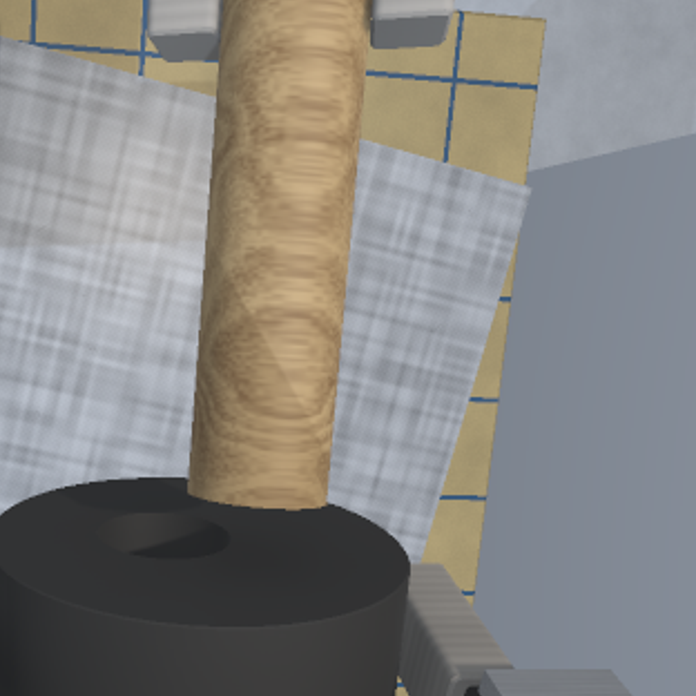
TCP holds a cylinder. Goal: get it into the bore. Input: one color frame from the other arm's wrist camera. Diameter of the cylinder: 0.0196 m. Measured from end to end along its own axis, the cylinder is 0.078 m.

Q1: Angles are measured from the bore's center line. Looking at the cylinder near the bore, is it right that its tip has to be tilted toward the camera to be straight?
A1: No

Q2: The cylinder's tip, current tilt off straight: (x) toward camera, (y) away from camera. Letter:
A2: x

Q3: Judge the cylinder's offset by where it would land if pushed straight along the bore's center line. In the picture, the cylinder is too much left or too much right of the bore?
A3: Too much right

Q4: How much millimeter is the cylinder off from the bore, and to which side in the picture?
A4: 13.2 mm to the right

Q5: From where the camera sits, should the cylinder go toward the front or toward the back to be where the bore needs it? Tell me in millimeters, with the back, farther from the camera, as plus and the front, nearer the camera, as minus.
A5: +6.5 mm

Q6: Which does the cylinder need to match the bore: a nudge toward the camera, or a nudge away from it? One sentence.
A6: It needs a nudge away from the camera.

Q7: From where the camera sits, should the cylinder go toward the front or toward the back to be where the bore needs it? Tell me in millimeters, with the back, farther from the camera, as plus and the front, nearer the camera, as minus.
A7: +6.5 mm
